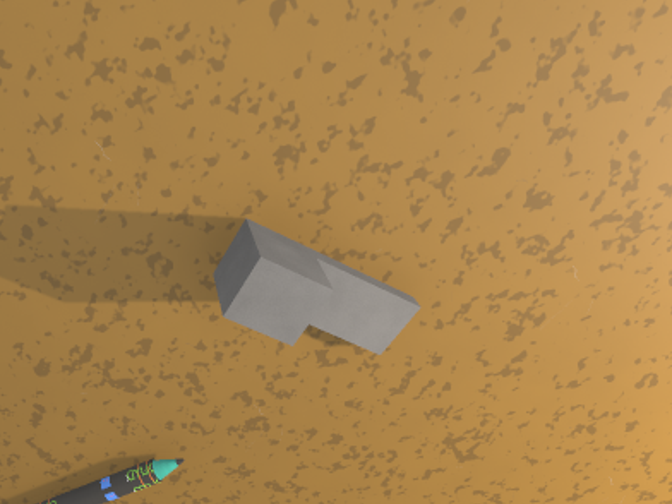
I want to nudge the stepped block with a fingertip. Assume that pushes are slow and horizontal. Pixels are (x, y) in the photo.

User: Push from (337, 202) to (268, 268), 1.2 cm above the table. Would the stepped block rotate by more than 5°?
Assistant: Yes.
